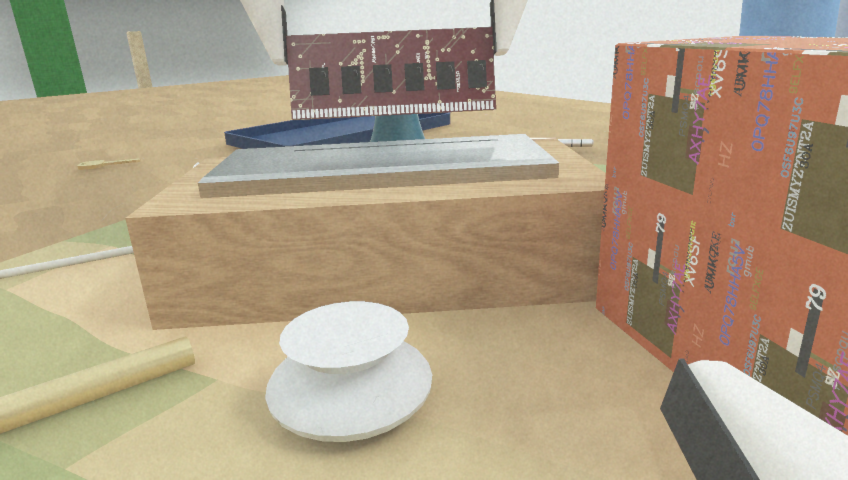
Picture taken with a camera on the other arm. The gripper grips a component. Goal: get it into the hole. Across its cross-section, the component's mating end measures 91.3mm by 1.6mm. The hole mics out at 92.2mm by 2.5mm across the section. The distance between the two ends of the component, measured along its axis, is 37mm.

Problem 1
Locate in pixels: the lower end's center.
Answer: (394, 114)
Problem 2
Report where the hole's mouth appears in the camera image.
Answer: (396, 145)
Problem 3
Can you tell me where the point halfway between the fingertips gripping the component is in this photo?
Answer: (391, 58)
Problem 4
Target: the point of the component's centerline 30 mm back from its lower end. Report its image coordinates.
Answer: (390, 46)
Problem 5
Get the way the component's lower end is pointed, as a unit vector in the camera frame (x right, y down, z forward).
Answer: [0.06, 1.00, 0.04]
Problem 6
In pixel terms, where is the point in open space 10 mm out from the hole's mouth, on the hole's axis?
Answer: (395, 122)
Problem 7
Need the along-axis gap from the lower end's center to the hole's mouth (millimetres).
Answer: 13 mm
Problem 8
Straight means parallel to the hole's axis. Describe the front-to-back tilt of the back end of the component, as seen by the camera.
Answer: Leaning away from the camera
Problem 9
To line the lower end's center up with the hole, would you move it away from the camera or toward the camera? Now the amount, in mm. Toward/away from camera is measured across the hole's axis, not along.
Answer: Unclear from this view: somewhere between 9 mm toward and 1 mm away. A closer look or another angle would help.
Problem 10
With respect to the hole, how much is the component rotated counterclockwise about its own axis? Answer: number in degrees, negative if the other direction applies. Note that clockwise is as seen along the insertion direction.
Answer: 0
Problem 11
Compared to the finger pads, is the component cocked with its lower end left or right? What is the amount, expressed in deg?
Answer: 0°
